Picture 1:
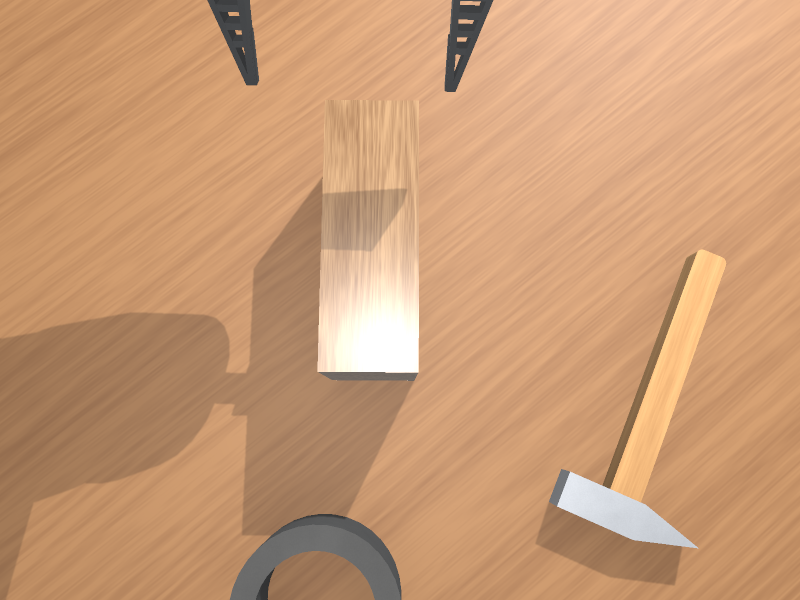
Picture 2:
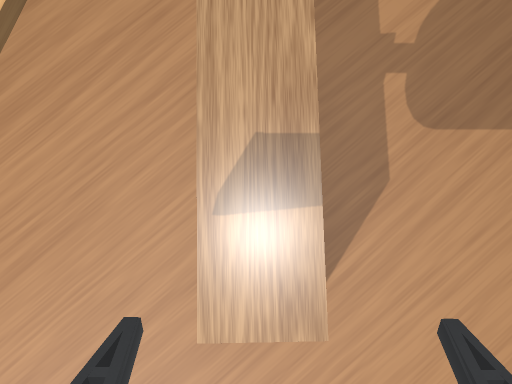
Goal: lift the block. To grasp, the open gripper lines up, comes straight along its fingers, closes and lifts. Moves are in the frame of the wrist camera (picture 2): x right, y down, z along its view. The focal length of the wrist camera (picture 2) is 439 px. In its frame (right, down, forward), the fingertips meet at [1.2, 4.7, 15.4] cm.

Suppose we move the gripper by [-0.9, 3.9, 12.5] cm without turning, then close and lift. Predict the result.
The fingers miss it, and close on air.

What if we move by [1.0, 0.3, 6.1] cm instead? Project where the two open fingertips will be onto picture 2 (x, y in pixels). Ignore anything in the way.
[195, 293] and [408, 294]

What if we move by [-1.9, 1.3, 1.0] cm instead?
[98, 351] and [375, 353]
